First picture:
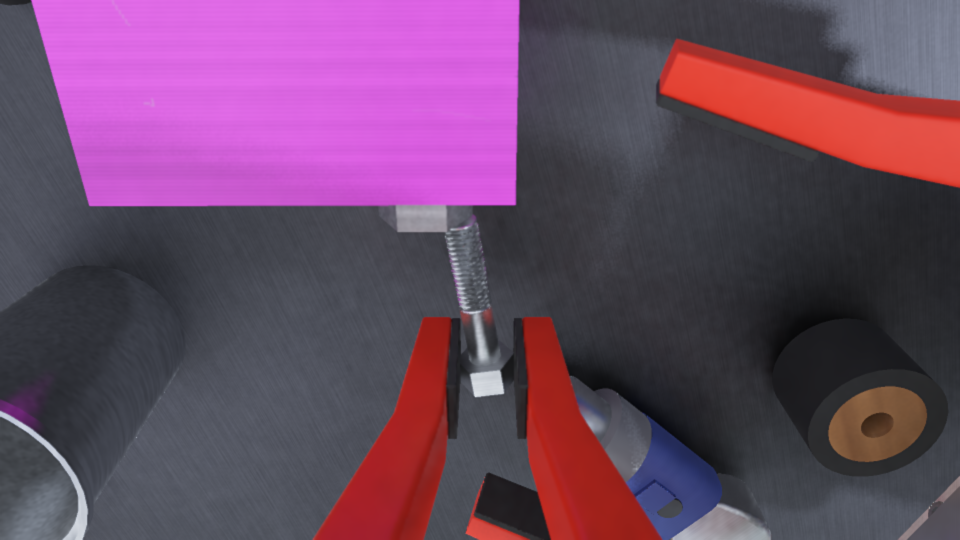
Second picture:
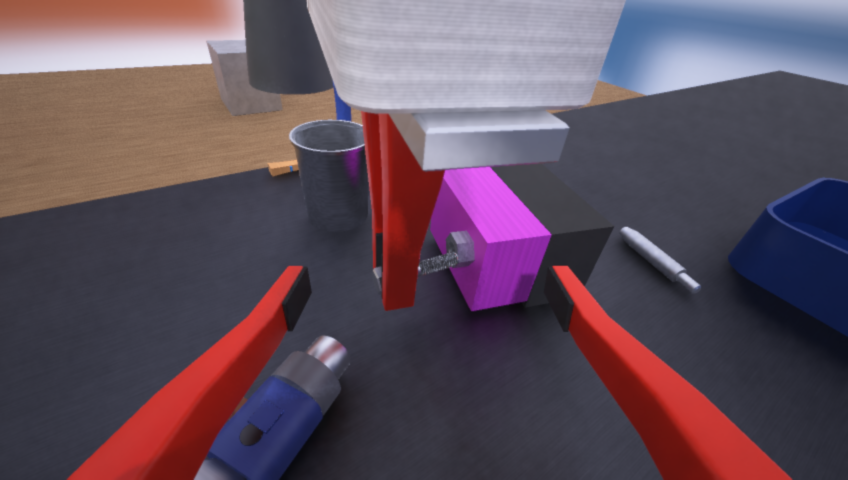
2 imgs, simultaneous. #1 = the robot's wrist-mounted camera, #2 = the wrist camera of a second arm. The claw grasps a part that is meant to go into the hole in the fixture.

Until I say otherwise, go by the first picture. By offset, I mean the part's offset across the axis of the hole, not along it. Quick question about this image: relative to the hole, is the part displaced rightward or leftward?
It's displaced rightward.
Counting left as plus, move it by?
5.6 mm
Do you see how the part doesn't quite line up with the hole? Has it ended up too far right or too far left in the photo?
It's ended up too far right.
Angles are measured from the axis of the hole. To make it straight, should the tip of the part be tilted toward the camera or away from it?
The tip should be tilted 3° away from the camera.
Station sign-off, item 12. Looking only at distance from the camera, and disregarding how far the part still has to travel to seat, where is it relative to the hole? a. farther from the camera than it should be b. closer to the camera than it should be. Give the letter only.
b
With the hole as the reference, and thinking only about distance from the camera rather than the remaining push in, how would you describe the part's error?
Closer to the camera than the target
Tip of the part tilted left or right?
Left
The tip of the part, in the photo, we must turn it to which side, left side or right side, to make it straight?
right
